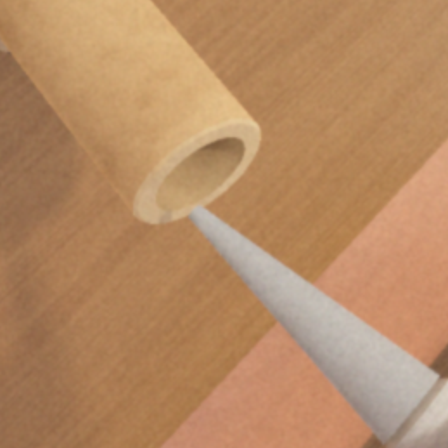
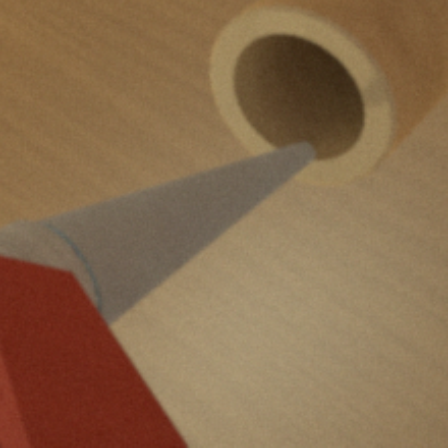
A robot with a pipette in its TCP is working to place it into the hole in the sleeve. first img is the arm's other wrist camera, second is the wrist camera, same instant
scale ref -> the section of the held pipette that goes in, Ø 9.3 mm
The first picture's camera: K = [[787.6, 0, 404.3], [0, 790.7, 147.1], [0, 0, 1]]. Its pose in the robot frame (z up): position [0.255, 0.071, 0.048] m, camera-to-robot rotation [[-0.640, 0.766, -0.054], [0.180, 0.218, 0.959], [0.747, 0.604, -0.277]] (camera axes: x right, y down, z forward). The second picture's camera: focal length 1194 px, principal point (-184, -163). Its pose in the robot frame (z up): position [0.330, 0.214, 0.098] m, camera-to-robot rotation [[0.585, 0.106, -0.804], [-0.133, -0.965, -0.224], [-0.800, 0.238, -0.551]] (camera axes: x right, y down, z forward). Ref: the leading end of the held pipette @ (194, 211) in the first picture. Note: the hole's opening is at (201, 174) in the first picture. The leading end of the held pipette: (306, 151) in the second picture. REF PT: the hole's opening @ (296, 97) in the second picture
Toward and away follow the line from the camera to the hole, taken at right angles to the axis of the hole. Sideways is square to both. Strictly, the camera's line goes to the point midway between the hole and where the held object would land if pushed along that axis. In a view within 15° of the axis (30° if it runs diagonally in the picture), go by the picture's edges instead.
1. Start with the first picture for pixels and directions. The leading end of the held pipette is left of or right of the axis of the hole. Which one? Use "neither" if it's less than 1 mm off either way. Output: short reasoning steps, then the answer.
Tip at (194, 211), hole at (201, 174)
Gap along the axis ≈ 4.2 mm
Pushed straight in, it lands at (174, 185)
Its miss has a component of 28.5 px left
Scale that way ≈ 8.61 px/mm
Offset = 28.5 / 8.61 = 3.3 mm
Answer: Left
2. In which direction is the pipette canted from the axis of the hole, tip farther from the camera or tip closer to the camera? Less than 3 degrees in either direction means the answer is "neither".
Closer
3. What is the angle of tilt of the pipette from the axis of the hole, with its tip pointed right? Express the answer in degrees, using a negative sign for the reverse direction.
-8
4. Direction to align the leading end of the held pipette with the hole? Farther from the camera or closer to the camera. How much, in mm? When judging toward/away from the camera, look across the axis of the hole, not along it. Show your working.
The first picture: tip at (194, 211), hole at (201, 174)
The second picture: tip at (306, 151), hole at (296, 97)
Let g be the gap along the axis, d the offset away from the first picture's camera, and s the offset to the right in the first picture
s ≈ -3.3 mm
In the first picture it looks 2.9 mm out along the axis: 0.91 g + 0.41 d + 0.01 s = 2.9
In the second picture it looks 2.8 mm out along the axis: 0.59 g - 0.71 d + 0.38 s = 2.8
Solving: g = 4.2 mm, d = -2.2 mm
Answer: 2.2 mm farther
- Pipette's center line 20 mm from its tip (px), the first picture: (321, 327)
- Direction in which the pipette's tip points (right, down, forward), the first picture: [-0.76, -0.63, 0.18]
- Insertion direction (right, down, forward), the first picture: [-0.65, -0.70, 0.28]
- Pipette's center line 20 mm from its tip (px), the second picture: (166, 224)
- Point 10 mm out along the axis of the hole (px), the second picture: (245, 141)
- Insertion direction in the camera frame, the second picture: [0.71, -0.25, 0.66]
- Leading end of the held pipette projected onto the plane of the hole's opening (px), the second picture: (326, 132)
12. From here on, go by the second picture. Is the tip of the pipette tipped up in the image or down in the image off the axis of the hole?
Down
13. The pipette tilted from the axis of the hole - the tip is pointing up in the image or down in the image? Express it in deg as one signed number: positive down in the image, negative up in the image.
9
